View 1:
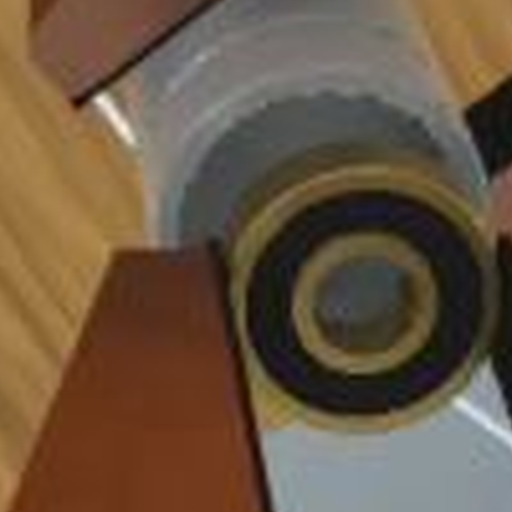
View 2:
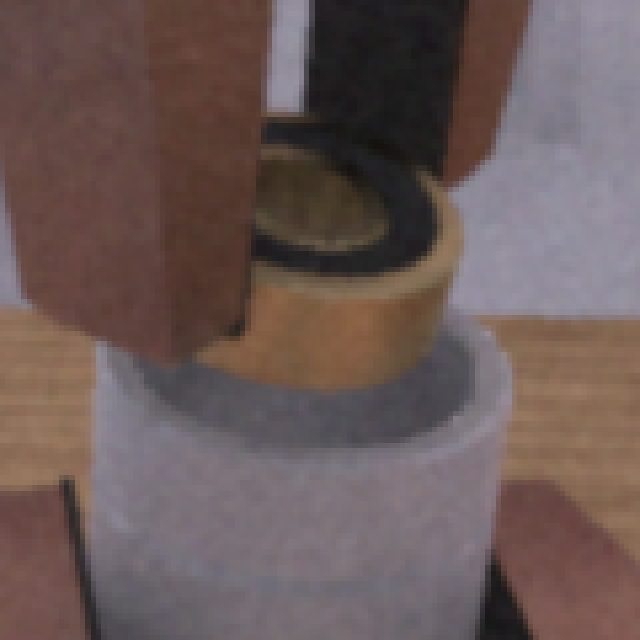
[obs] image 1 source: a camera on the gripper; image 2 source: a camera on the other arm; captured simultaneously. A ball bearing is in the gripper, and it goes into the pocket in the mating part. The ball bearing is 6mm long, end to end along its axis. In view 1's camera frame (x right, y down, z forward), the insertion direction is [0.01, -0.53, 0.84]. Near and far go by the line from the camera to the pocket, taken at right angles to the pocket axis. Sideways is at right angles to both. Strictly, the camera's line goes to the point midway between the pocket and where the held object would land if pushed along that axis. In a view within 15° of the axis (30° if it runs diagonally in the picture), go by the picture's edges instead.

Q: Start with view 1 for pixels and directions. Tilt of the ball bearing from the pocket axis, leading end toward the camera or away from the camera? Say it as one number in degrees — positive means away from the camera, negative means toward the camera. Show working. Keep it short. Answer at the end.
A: If it were straight, the ball bearing would be seen about 31° from end-on
It's seen about 22° from end-on
Its rear end leans 31 - 22 = 9° toward the camera, so its leading end points away from the camera
So: +9
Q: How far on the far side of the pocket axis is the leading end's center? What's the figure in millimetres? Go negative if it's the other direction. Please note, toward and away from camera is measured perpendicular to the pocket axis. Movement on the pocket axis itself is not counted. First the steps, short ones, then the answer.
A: View 1: leading end at [351, 272], pocket at [321, 222]
View 2: leading end at [274, 287], pocket at [305, 354]
Let g be the gap along the axis, d the offset away from view 1's camera, and s the offset to the right in view 1
s ≈ 0.9 mm
In view 1 it looks 3.5 mm out along the axis: 0.5 g + 0.87 d = 3.5
In view 2 it looks 3.2 mm out along the axis: 0.87 g + 0.1 d - 0.48 s = 3.2
Solving: g = 4.0 mm, d = 1.7 mm
So: +1.7
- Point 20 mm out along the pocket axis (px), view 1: [372, 392]
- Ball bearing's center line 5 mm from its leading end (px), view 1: [363, 300]
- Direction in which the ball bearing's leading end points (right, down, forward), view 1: [0.03, -0.38, 0.92]
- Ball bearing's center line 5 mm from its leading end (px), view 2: [296, 206]
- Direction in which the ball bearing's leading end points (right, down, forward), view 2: [-0.12, 0.74, 0.66]
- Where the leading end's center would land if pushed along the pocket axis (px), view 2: [268, 355]
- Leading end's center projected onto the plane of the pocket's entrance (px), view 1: [341, 241]
